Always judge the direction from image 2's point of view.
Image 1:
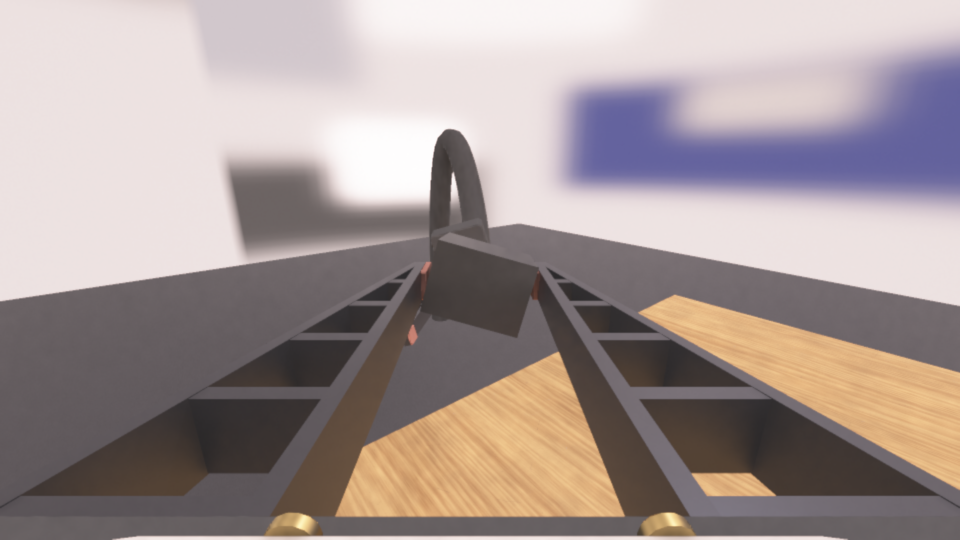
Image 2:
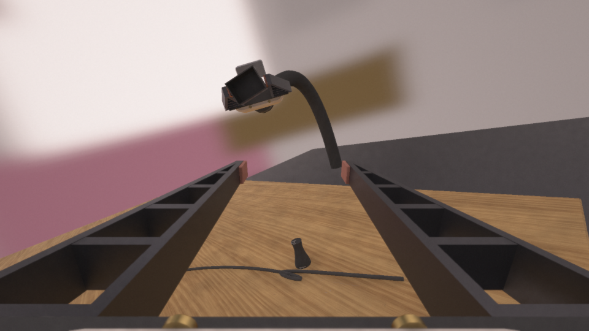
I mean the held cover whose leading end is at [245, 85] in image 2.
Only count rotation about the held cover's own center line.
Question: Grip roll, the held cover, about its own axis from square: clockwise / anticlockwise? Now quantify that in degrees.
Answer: anticlockwise, 15 degrees

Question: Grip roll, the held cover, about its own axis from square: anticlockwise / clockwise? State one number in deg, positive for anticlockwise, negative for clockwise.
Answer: +15
